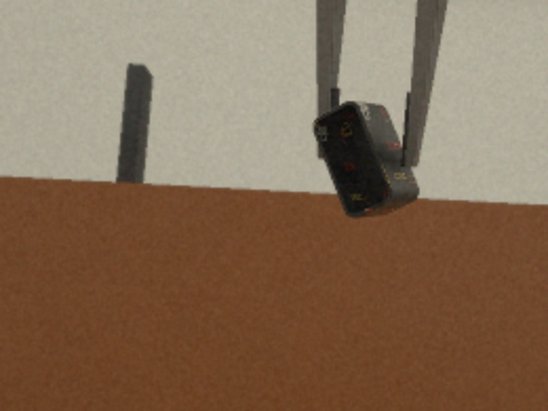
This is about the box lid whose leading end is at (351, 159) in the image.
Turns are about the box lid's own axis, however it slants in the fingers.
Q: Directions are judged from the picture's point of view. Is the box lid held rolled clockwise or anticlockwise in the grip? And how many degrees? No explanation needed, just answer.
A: Anticlockwise, 29°
